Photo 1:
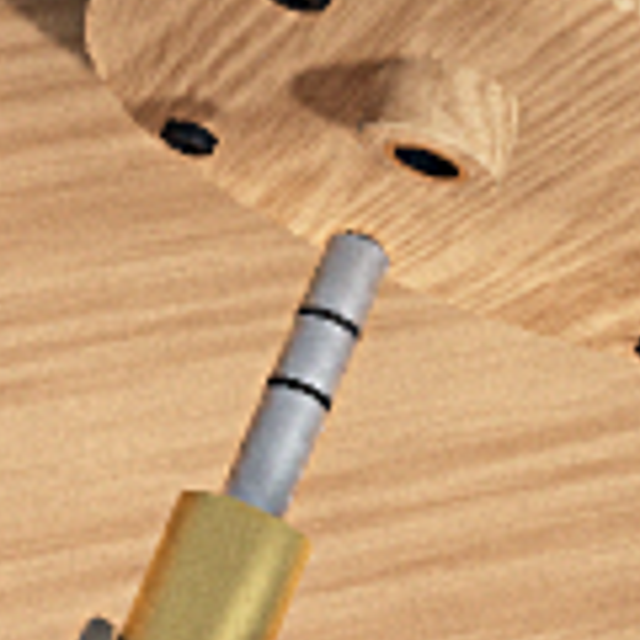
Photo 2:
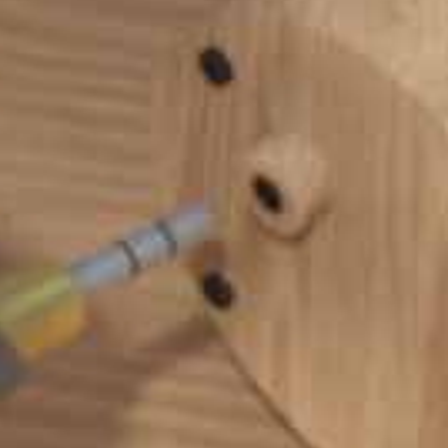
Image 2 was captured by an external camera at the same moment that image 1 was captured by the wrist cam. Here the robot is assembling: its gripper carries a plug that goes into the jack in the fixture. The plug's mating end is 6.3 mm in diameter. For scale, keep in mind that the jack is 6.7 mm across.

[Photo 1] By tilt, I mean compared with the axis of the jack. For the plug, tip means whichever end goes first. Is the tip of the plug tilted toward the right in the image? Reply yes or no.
yes
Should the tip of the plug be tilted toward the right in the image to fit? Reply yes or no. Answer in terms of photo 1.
no
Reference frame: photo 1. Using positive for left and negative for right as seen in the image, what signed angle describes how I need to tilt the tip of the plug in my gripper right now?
2°
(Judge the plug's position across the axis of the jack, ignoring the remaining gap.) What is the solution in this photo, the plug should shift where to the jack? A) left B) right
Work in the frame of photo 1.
B
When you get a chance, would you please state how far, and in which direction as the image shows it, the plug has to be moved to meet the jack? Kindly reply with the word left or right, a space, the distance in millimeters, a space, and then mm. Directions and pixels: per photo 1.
right 3 mm
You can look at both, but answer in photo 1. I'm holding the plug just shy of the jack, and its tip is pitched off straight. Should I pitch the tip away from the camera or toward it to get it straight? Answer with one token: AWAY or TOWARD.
TOWARD
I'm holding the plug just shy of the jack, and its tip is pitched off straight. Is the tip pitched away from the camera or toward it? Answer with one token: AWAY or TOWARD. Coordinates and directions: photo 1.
AWAY
